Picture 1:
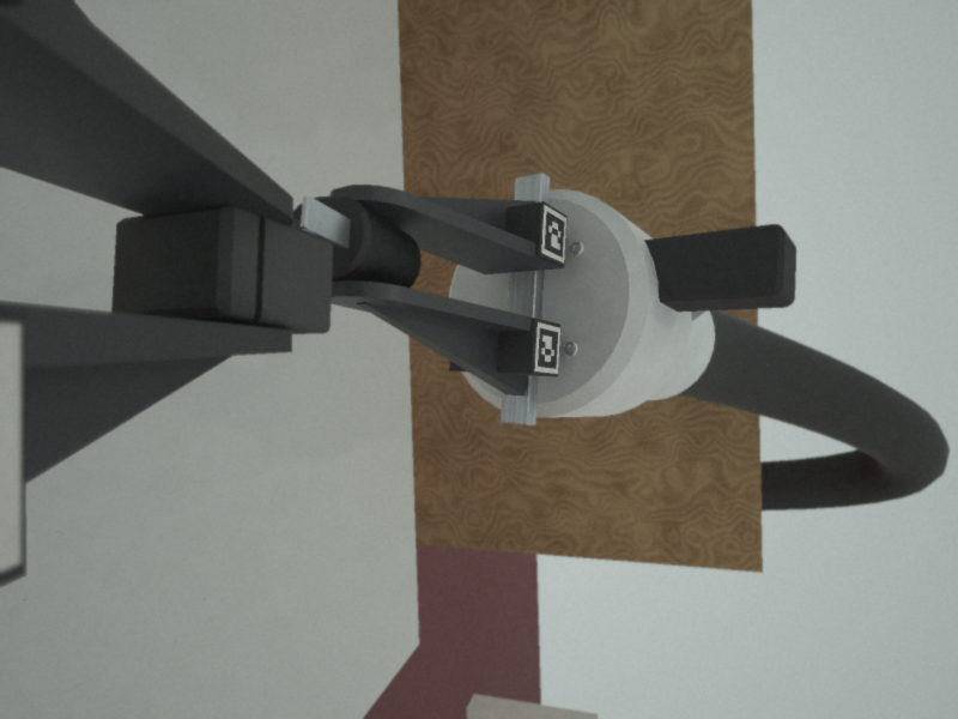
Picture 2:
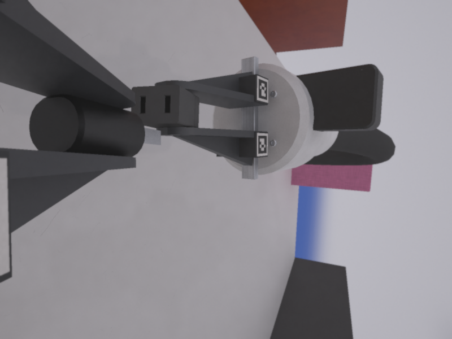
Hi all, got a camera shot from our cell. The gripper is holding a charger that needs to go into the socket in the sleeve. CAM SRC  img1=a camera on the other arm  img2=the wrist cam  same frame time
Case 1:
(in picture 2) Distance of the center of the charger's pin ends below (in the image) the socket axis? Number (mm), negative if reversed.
16
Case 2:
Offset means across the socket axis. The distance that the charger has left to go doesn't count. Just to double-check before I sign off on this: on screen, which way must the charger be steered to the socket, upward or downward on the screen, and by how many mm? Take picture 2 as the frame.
Upward, 16 mm
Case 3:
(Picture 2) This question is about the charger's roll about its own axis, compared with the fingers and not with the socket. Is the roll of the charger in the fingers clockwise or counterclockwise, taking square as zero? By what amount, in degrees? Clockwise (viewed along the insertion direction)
0.0°
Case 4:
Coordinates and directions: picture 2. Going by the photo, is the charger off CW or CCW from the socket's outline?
It's off 2.7° CCW.
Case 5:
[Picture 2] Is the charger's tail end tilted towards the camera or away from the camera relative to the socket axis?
Away
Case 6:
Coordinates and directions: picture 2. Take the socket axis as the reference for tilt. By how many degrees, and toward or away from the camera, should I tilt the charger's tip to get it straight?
4.4 degrees, away from the camera.
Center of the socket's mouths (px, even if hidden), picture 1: [278, 290]
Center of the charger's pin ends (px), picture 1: [276, 213]
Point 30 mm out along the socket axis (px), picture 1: [367, 312]
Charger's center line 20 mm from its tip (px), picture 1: [333, 240]
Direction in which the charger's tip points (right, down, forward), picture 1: [-0.30, -0.07, -0.95]
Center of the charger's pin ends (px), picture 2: [148, 138]
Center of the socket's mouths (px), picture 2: [154, 104]
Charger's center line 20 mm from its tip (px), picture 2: [114, 134]
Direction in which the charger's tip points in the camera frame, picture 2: [0.35, -0.02, 0.94]
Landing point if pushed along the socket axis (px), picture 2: [149, 138]
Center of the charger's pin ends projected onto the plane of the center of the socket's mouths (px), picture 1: [272, 211]
